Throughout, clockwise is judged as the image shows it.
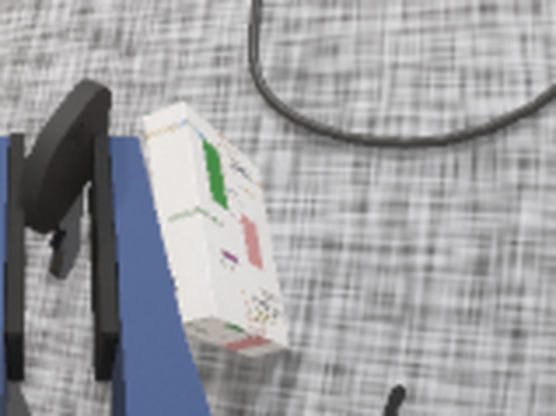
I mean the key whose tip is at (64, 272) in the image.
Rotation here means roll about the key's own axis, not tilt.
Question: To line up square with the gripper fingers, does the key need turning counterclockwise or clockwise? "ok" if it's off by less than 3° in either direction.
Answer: Counterclockwise
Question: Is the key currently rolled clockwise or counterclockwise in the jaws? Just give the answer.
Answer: Clockwise
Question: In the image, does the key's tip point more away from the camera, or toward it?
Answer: Away
